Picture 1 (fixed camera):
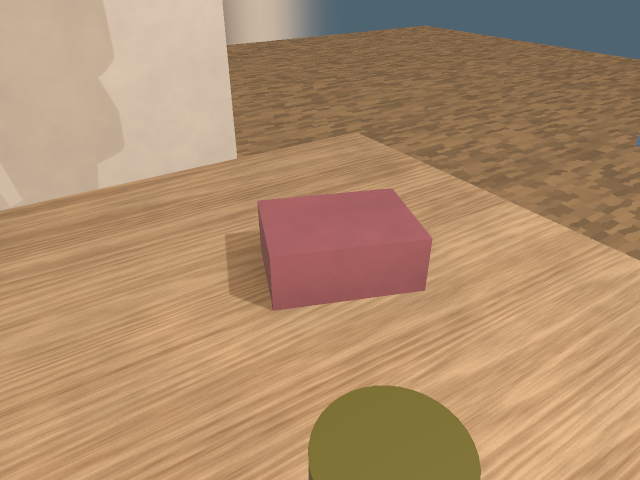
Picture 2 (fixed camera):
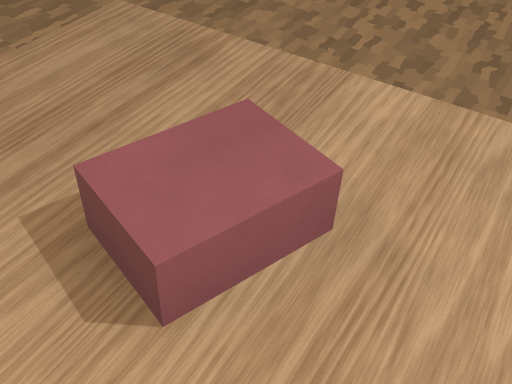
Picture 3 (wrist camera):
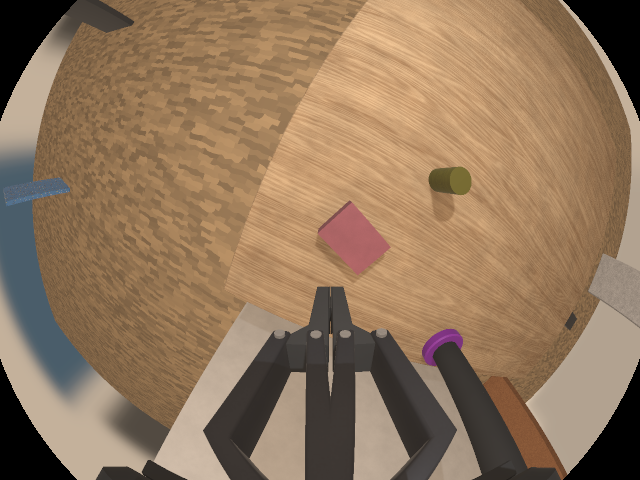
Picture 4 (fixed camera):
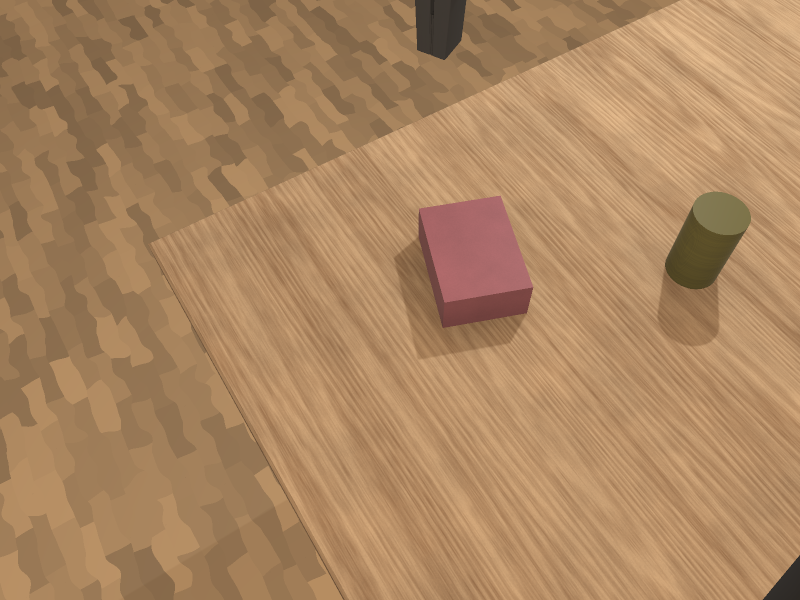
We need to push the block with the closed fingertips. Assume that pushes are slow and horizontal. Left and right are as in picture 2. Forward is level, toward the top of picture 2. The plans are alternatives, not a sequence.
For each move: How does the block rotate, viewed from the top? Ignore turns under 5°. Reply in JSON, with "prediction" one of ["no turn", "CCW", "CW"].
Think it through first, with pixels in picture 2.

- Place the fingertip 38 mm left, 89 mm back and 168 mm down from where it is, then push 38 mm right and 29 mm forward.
Center of mass: (210, 199)
Path: (91, 334) to (217, 265)
Looking along the push, its line passes 24 mm right of the center of mass.
Pushing on the right turns it counterclockwise.
Answer: {"prediction": "CCW"}

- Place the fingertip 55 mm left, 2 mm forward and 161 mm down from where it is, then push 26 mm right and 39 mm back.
Center of mass: (210, 199)
Path: (98, 139) to (146, 203)
Looking along the push, its line passes 22 mm right of the center of mass.
Pushing on the right turns it counterclockwise.
Answer: {"prediction": "CCW"}

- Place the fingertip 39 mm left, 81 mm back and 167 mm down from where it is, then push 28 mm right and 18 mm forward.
Center of mass: (210, 199)
Path: (95, 312) to (187, 270)
Looking along the push, its line passes 22 mm right of the center of mass.
Pushing on the right turns it counterclockwise.
Answer: {"prediction": "CCW"}

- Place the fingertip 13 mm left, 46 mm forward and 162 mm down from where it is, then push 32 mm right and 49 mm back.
Center of mass: (210, 199)
Path: (204, 91) to (270, 154)
Looking along the push, its line passes 36 mm left of the center of mass.
Pushing on the left turns it clockwise.
Answer: {"prediction": "CW"}

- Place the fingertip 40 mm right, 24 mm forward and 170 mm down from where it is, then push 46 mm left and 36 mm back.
Center of mass: (210, 199)
Path: (313, 133) to (210, 180)
Looking along the push, its line passes 18 mm right of the center of mass.
Pushing on the right turns it counterclockwise.
Answer: {"prediction": "CCW"}
